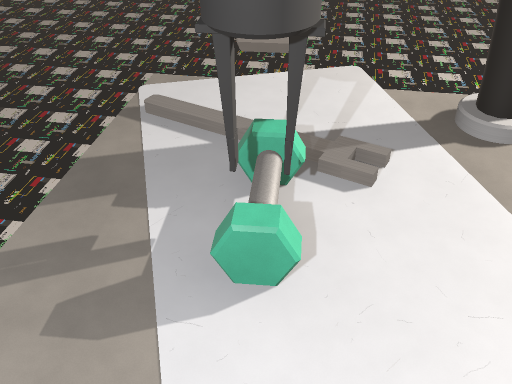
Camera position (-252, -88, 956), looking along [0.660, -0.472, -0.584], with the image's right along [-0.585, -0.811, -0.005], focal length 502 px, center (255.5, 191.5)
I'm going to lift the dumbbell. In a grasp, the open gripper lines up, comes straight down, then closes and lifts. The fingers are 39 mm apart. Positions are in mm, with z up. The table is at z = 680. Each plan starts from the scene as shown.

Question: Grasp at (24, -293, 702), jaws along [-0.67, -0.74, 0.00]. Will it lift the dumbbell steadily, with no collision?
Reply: Yes

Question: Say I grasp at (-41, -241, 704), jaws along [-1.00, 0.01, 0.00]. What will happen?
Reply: A finger hits the dumbbell on the way in.

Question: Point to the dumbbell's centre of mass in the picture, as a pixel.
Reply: (264, 192)

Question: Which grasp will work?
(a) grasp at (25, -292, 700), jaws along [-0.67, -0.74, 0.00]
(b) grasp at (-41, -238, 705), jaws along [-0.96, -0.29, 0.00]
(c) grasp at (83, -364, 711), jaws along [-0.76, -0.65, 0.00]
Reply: (a)

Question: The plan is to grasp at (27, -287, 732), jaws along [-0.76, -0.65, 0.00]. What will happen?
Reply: The fingers miss it, and close on air.

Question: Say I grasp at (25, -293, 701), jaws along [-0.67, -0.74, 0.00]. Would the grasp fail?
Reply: No

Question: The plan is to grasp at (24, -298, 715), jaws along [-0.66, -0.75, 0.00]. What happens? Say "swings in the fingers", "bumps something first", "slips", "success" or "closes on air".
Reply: slips

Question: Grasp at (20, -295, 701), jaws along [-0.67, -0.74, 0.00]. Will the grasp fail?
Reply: No.

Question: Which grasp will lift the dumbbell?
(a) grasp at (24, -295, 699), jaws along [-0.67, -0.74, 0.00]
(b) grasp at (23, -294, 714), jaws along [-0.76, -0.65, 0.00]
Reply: (a)
